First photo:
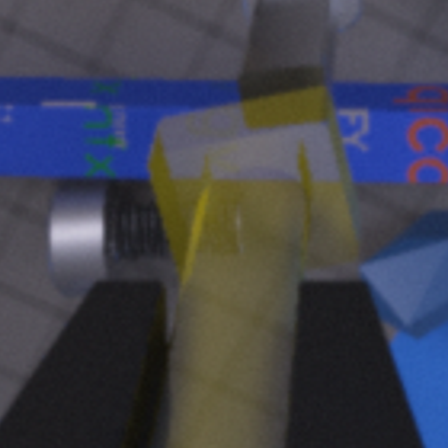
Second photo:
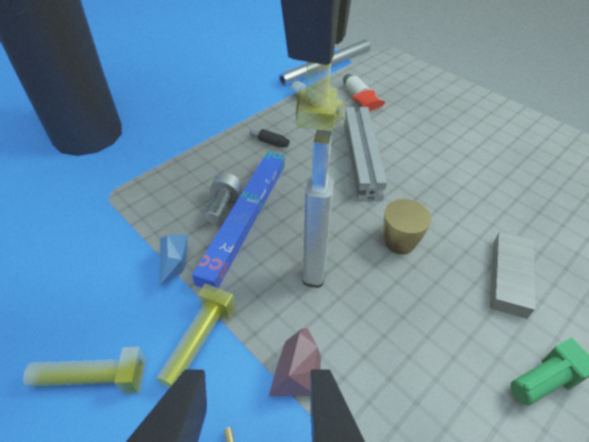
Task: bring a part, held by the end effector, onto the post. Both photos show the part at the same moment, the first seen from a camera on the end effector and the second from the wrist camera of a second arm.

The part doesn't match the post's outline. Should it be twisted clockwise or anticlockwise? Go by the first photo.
clockwise
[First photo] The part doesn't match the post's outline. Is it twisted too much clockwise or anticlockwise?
anticlockwise
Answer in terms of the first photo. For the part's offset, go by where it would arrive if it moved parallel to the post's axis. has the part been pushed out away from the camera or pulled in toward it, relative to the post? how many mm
pushed out away from the camera, 4.5 mm
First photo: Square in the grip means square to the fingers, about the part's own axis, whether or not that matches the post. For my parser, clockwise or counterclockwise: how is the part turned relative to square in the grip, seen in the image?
counterclockwise
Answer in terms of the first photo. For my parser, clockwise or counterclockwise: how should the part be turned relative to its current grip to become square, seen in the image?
clockwise
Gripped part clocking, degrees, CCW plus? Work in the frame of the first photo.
+12°
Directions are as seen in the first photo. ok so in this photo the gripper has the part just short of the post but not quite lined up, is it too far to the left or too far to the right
too far to the left
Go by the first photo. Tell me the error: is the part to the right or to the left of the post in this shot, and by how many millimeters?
To the left, 1.3 millimeters
